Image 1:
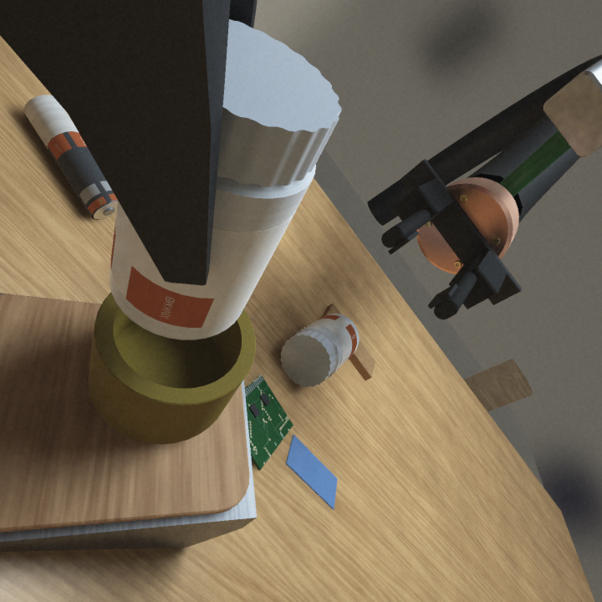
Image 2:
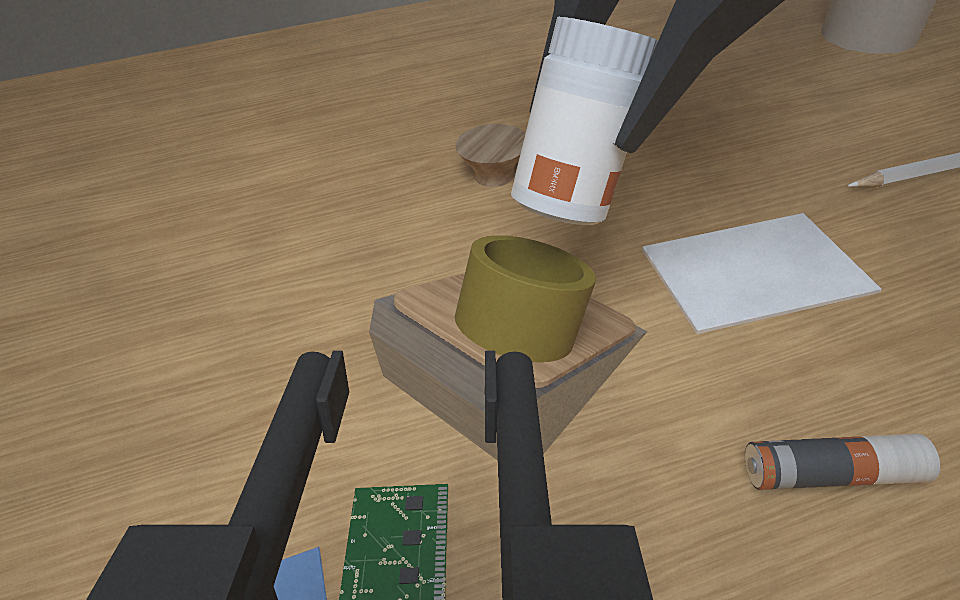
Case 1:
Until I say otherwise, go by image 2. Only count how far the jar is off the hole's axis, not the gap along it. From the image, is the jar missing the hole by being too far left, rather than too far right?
No
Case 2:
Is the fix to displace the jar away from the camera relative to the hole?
No
